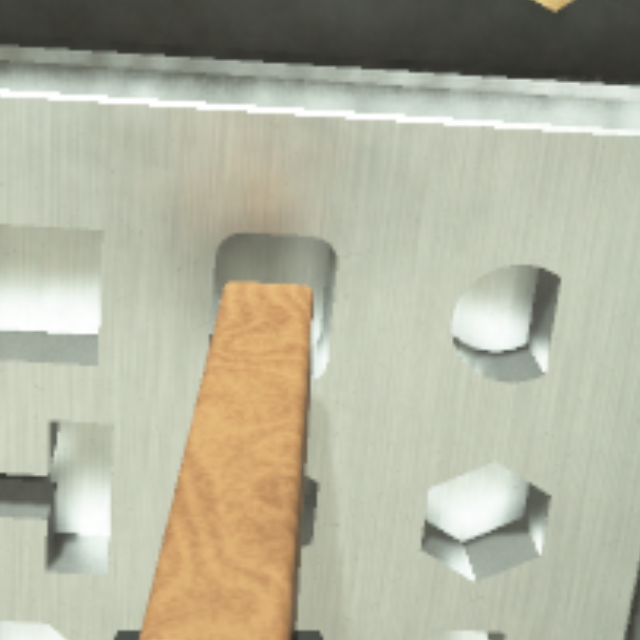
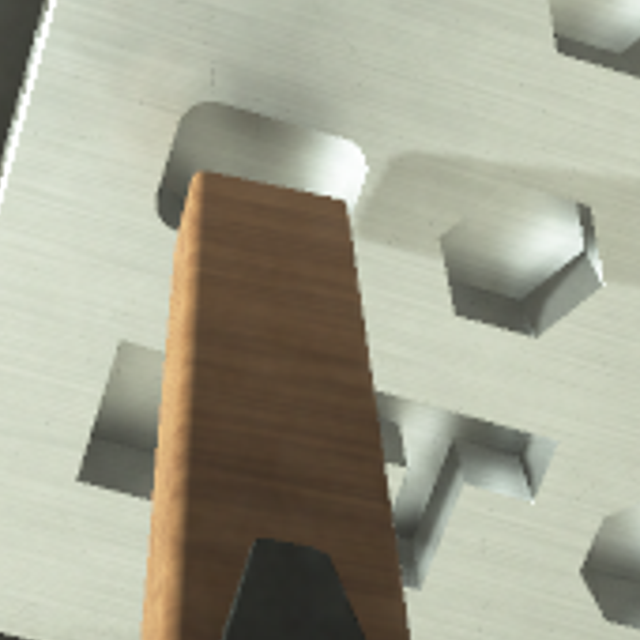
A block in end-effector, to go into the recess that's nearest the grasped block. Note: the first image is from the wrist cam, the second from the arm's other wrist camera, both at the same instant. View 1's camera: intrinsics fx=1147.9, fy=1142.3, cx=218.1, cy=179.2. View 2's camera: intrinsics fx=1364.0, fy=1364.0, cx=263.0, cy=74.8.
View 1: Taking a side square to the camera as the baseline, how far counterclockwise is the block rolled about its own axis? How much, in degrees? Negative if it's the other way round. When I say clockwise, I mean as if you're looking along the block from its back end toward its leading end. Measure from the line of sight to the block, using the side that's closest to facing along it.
+6
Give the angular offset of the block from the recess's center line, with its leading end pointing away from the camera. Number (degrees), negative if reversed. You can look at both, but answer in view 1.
-2
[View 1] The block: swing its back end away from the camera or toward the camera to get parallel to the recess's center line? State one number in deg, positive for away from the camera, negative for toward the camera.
-2
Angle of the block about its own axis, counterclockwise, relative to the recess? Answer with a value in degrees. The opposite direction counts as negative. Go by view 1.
+4
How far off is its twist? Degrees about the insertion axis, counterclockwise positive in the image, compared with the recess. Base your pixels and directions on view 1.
+4
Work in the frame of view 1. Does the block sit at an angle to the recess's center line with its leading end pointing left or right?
Right
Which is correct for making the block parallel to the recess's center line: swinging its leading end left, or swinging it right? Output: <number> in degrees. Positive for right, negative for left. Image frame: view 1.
-6
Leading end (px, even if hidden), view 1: (267, 340)
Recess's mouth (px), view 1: (272, 309)
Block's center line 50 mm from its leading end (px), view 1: (239, 537)
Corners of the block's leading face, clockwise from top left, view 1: (230, 284), (307, 288), (304, 394), (229, 390)
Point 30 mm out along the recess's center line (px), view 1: (281, 394)
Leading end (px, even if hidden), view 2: (260, 226)
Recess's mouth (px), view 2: (260, 186)
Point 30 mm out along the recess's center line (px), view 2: (260, 280)
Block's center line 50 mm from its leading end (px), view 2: (266, 483)
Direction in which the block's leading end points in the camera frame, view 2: [-0.01, -0.40, 0.91]
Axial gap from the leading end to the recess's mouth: 11.3 mm
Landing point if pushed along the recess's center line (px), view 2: (260, 194)
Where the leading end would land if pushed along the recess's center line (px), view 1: (265, 311)
